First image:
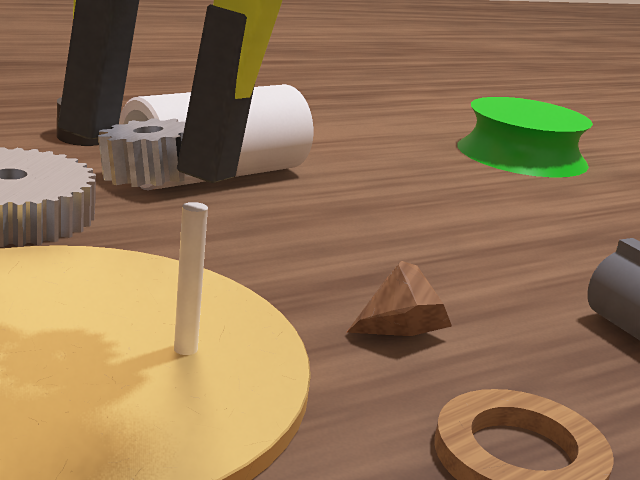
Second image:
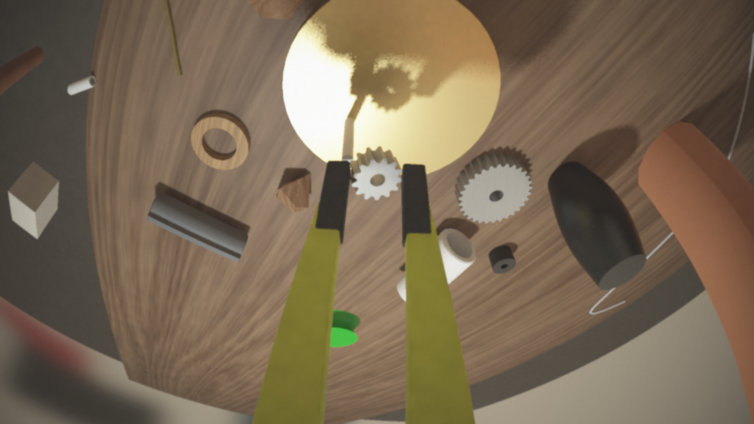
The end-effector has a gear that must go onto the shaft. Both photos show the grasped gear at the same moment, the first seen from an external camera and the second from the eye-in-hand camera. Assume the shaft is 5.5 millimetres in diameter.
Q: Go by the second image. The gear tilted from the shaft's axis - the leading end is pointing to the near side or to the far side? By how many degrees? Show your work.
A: Leading end at [373, 166]
10 mm back along its center line: [377, 180]
If it were straight, that would be at [374, 181]
The difference has a component of 0.4 px to the near side
At about 1.9 px/mm, that's 0.4 / 1.9 = 0.2 mm
Its tail end leans asin(0.2 / 10) = 1° that way, so its leading end points to the far side
Answer: far side, 1°
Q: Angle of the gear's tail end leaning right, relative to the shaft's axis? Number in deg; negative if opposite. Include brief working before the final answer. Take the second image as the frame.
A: Leading end at [373, 166]
10 mm back along its center line: [377, 180]
If it were straight, that would be at [374, 181]
The difference has a component of 3.9 px right
At about 2.44 px/mm, that's 3.9 / 2.44 = 1.6 mm
Its tail end leans asin(1.6 / 10) = 9° that way, so its leading end points left
Answer: 9
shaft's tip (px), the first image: [195, 206]
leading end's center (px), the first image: [152, 172]
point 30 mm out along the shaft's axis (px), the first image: [204, 70]
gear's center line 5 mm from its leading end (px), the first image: [150, 150]
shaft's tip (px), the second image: [347, 159]
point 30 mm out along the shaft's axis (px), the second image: [345, 206]
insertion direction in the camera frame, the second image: [-0.04, -0.70, 0.71]
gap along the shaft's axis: 5.1 mm
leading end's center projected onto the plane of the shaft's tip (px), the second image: [372, 160]
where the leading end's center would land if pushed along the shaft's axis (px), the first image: [151, 194]
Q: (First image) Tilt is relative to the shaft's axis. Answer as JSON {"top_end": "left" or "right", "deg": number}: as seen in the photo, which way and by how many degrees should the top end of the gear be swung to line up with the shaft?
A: {"top_end": "right", "deg": 8}
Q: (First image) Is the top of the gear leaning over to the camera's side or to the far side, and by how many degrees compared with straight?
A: To the far side, 4 degrees.
